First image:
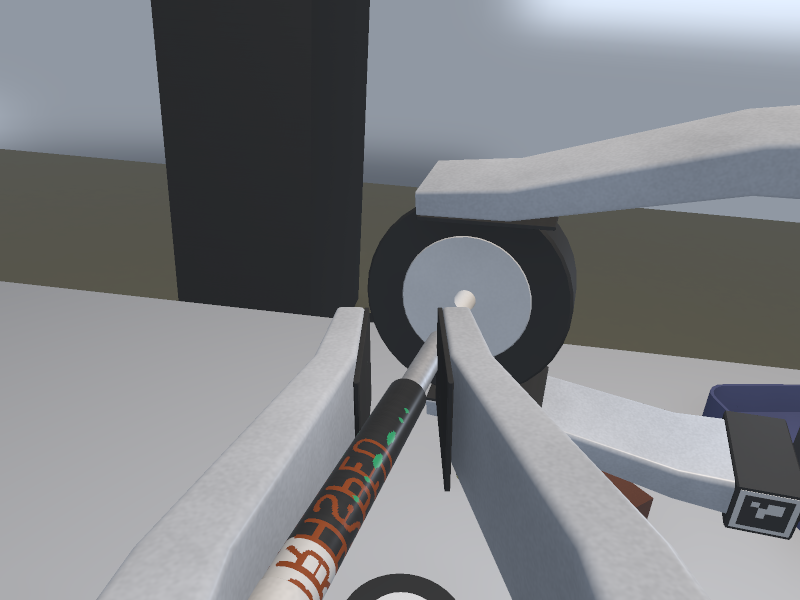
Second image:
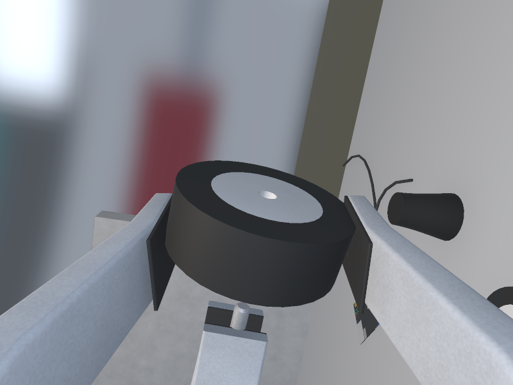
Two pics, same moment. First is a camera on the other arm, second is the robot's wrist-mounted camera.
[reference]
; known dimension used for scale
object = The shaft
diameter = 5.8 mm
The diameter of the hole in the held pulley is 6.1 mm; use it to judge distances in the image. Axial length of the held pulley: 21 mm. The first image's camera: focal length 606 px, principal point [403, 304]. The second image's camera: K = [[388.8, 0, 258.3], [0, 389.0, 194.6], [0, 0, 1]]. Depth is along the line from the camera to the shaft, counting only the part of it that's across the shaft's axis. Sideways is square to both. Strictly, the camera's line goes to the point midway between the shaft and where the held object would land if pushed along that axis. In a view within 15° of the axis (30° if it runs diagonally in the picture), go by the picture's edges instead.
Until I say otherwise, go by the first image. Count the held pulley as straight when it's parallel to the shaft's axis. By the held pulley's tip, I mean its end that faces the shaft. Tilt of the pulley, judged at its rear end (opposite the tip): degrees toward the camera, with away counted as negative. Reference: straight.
-2°
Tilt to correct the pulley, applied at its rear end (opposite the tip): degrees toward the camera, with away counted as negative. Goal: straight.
2°
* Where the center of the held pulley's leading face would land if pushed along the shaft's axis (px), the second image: [238, 306]
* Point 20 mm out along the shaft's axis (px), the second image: [254, 259]
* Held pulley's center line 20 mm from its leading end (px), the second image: [266, 198]
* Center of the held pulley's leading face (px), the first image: [464, 300]
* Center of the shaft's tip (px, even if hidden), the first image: [440, 339]
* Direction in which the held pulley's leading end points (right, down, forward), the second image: [-0.25, 0.90, 0.36]
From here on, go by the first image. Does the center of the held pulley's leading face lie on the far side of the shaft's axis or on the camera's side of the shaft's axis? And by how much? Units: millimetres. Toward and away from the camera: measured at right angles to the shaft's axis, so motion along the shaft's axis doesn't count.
Camera's side, 1.9 mm
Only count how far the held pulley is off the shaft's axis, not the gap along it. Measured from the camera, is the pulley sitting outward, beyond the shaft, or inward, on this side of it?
Inward
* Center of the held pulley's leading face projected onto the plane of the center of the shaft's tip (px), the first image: [444, 334]
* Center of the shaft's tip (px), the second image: [242, 305]
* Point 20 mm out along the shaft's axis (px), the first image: [458, 310]
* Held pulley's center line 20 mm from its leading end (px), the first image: [478, 280]
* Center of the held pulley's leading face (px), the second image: [251, 250]
